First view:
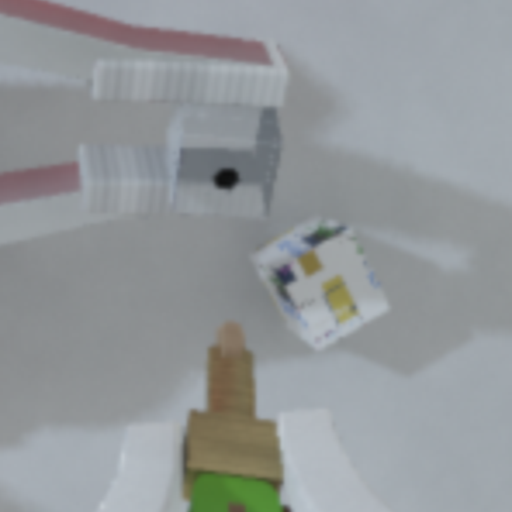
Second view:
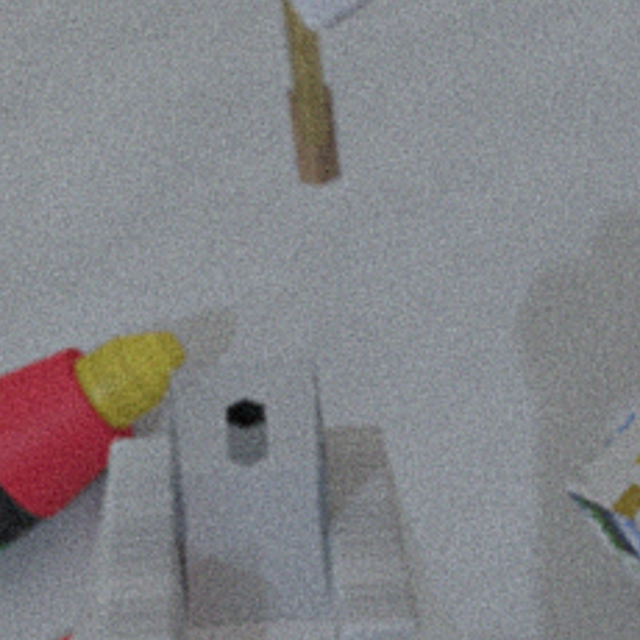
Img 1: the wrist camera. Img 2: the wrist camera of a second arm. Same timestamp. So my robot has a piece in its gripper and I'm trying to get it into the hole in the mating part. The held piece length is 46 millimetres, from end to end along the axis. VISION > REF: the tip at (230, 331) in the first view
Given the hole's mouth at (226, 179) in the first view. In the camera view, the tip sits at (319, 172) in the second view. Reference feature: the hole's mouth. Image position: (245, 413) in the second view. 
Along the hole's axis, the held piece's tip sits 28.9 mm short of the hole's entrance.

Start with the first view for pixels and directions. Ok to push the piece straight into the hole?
Not yet. Swing the piece's tail end 3° to the right and 6° further from the camera, pivoting on its tip. Shift the piece 1.9 mm to the right and 7.8 mm nearer to the camera. Then guide it straight in.

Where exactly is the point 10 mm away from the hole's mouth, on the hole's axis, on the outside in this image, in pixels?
(230, 214)

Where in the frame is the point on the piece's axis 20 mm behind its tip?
(231, 418)

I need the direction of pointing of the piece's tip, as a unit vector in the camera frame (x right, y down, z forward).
[0.07, -0.68, 0.73]

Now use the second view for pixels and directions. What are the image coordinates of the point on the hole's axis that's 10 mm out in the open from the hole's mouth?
(240, 339)

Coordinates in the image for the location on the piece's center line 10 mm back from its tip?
(307, 79)

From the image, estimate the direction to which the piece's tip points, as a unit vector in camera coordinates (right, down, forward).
[0.10, 0.71, 0.70]

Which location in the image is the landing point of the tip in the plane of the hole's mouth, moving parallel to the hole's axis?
(323, 408)

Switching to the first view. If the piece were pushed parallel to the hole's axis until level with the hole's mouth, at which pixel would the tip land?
(218, 218)

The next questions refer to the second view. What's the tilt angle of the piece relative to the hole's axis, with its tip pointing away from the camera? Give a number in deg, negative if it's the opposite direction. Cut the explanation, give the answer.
4

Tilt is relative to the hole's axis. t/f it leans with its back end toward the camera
true

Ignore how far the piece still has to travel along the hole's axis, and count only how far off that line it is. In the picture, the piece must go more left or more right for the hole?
More left

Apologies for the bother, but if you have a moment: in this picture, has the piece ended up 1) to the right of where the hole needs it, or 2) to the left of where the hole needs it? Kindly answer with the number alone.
1
